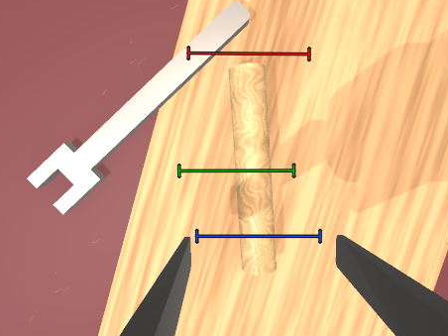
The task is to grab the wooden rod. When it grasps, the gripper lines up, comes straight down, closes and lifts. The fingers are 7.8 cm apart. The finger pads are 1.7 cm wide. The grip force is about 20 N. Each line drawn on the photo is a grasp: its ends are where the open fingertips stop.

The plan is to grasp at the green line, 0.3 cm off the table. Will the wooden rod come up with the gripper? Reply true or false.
true
